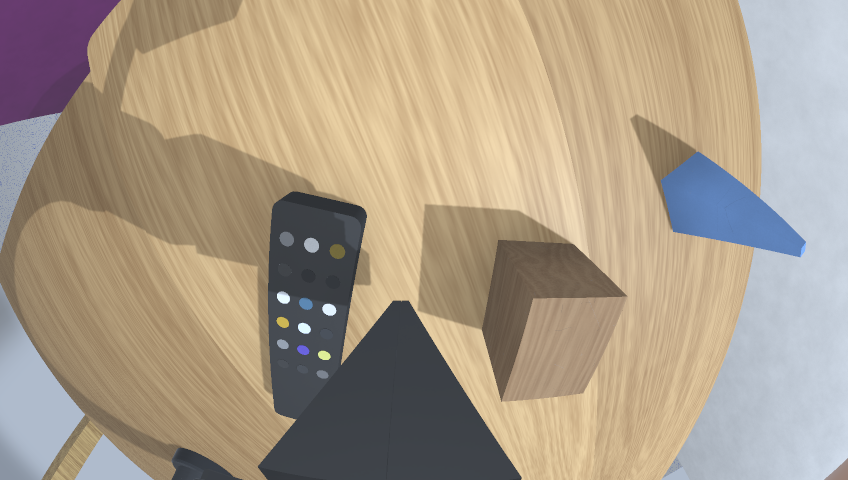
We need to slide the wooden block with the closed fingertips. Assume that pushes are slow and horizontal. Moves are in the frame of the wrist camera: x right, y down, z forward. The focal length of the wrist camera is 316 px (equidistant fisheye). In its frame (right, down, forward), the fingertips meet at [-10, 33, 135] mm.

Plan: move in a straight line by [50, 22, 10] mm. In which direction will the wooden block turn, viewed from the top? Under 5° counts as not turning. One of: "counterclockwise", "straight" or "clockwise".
counterclockwise

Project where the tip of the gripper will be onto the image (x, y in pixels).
[505, 351]

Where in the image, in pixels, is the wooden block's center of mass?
[543, 317]
